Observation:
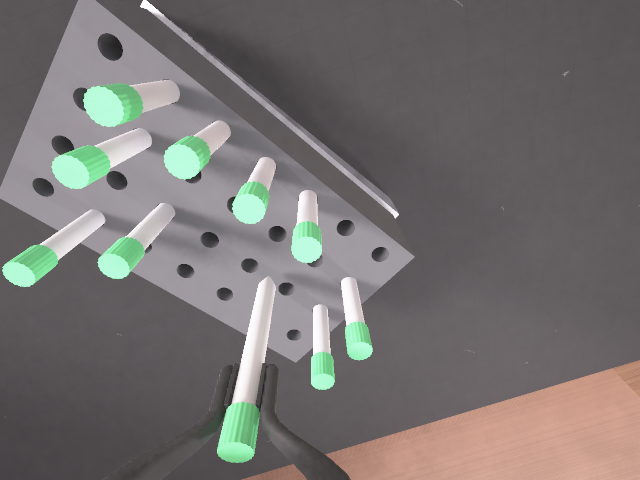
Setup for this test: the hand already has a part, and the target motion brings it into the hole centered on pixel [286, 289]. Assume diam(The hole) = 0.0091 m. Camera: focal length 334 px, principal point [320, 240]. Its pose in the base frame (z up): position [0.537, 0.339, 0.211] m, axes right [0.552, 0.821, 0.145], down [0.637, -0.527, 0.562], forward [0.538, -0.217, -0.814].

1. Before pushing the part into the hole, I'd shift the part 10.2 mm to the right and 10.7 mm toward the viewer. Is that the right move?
Not yet. That move goes the wrong way. Move the part 10.2 mm to the right and 10.7 mm away from the viewer. Then push it straight in.

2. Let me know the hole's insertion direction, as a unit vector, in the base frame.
[0.15, 0.04, -0.99]

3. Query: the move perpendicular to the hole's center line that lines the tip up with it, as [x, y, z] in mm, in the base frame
[14.6, -0.3, 2.3]

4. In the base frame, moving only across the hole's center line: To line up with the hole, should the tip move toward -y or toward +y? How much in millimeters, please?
-y, 0.3 mm

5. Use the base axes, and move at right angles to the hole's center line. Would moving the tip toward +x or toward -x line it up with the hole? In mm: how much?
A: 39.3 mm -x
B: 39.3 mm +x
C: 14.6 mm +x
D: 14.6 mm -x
C
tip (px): [268, 277]
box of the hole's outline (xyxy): [278, 282, 294, 295]
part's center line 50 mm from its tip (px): [254, 354]
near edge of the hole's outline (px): [287, 282]
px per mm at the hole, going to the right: 1.8
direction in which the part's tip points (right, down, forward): [-0.02, -0.49, 0.87]
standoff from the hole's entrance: 6.8 mm
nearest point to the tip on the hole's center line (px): [285, 296]
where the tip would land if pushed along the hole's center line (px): [270, 270]
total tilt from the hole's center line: 0.6 degrees
